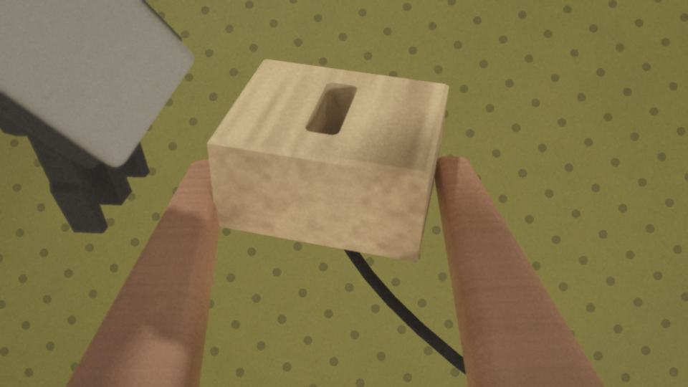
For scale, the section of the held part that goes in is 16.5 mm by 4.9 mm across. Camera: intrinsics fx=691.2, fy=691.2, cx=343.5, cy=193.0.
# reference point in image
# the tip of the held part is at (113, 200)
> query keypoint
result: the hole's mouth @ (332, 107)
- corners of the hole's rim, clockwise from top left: (327, 81), (358, 86), (337, 136), (303, 130)
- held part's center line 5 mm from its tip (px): (101, 172)
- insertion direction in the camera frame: [-0.03, 0.78, 0.63]
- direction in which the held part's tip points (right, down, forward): [0.14, 0.80, 0.59]
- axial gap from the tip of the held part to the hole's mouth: 2 mm
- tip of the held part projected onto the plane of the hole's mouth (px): (116, 212)
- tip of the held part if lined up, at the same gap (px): (332, 96)
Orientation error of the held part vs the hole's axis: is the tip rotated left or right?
right
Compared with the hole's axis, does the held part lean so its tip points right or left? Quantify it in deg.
right, 9°
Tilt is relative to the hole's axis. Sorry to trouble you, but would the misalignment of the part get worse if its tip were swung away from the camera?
No
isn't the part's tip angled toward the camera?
yes
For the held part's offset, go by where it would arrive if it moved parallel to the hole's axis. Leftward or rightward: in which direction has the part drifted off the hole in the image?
Leftward
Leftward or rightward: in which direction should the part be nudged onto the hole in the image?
Rightward
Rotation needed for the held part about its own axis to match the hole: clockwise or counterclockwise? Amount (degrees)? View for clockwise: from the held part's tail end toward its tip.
0°
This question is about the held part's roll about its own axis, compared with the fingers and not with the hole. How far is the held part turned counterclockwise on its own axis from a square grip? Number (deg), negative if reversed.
28
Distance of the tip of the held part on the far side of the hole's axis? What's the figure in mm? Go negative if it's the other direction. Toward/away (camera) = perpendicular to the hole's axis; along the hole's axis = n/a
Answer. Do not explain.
-25
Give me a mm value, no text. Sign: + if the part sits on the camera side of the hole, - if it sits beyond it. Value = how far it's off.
25
